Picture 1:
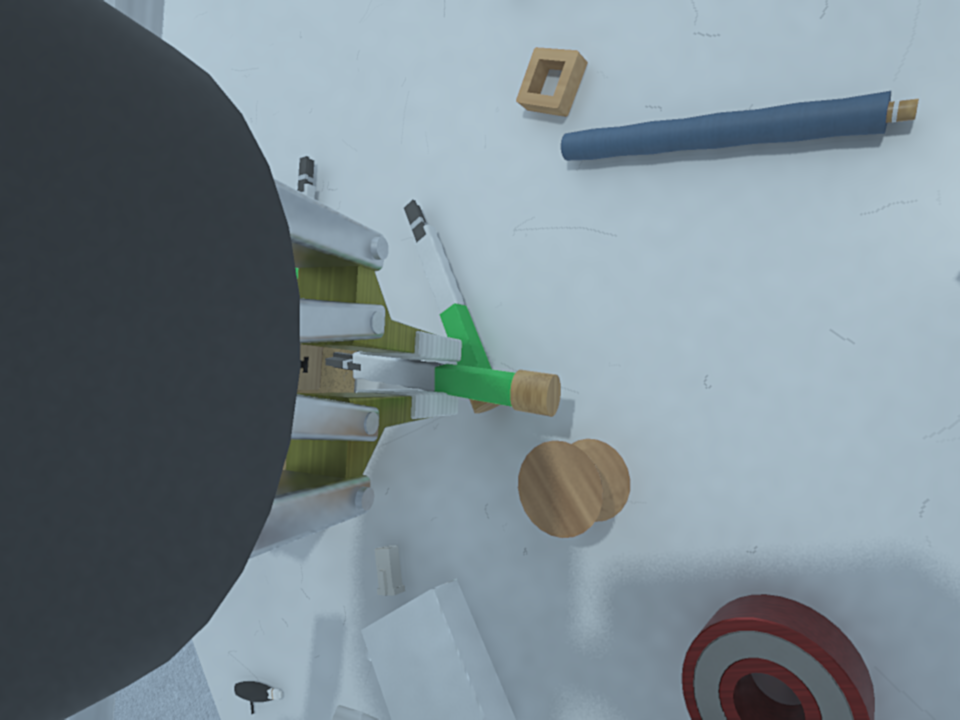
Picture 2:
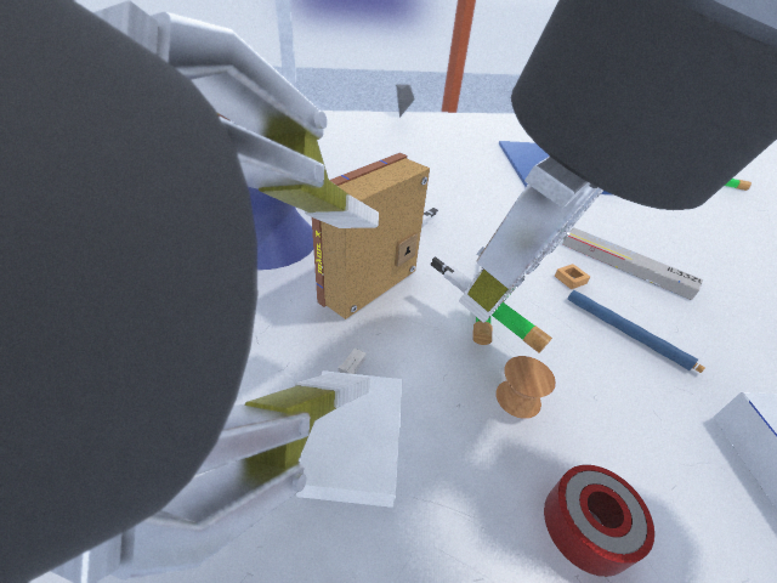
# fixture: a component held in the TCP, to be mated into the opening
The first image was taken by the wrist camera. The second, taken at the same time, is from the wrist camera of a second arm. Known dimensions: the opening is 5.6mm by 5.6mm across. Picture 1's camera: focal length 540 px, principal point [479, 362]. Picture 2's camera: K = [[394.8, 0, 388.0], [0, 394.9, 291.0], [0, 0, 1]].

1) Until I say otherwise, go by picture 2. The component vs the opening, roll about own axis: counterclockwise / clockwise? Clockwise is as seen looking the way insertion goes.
Counterclockwise
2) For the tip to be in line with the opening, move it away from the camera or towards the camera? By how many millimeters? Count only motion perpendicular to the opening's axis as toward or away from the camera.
Towards, 0.5 mm
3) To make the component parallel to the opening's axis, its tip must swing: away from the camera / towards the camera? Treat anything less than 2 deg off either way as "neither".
neither
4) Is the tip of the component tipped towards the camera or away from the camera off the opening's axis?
Towards
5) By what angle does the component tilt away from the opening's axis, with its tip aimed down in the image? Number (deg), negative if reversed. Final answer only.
-8
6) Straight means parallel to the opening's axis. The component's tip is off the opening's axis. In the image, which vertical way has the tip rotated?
Up
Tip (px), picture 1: [330, 360]
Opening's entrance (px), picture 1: [301, 364]
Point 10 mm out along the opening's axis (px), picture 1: [319, 365]
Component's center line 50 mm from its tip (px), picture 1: [464, 381]
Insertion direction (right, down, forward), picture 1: [-0.80, -0.04, 0.60]
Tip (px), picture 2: [433, 259]
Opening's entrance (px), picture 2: [407, 250]
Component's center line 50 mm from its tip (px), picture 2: [503, 313]
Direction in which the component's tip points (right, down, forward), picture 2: [-0.69, -0.59, 0.42]
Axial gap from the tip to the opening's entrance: 17.4 mm
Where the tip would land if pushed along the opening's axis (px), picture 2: [410, 247]
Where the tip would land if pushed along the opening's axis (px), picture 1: [298, 358]
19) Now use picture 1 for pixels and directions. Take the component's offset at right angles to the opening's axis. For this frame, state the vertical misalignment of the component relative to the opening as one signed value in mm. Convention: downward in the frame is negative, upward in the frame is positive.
+1.9 mm
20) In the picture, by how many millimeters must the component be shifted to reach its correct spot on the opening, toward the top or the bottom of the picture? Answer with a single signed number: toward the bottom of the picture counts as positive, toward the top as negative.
+1.9 mm
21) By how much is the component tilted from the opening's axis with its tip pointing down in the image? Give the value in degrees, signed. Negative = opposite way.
-4
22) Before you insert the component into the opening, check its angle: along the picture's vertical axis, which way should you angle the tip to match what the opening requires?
Down
